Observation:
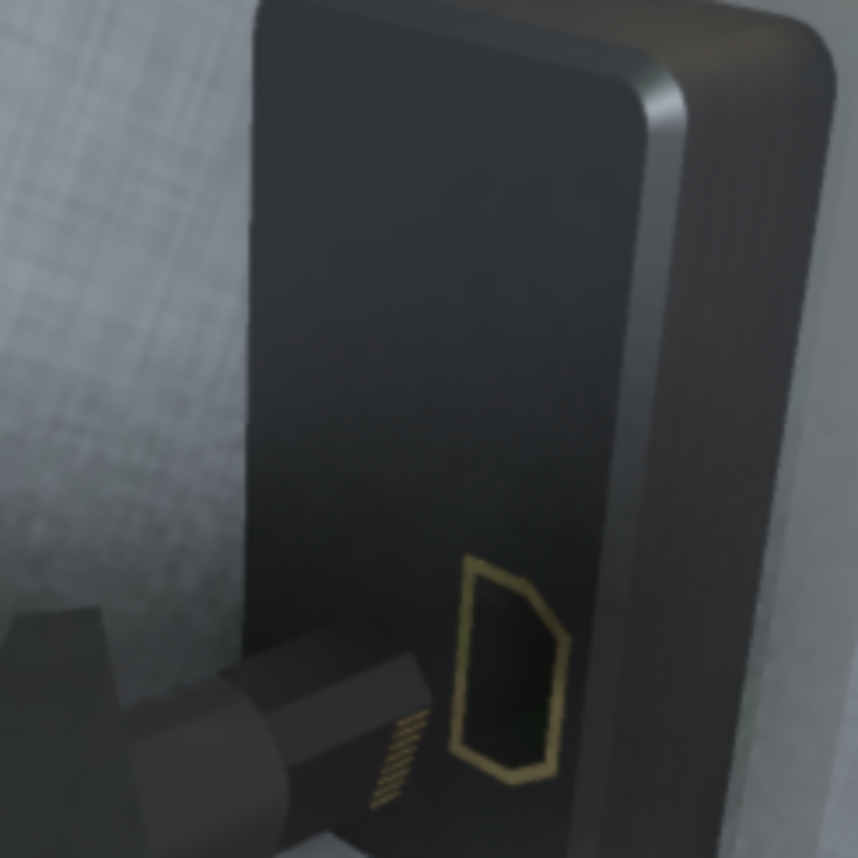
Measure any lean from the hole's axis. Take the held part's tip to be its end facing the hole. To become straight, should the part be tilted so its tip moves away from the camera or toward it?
It should be tilted so its tip moves away from the camera.

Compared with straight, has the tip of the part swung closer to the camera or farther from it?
closer

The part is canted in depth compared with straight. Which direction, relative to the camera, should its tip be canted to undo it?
Away from the camera

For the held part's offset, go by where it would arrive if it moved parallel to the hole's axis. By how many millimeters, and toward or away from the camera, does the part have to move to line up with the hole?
3 mm toward the camera.

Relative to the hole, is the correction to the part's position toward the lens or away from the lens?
Toward the lens

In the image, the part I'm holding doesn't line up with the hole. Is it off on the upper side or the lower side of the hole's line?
upper

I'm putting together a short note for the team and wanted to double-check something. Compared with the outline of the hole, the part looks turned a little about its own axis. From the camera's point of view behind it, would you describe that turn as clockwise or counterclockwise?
Clockwise

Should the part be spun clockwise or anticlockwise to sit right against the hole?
anticlockwise

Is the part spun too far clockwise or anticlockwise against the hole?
clockwise
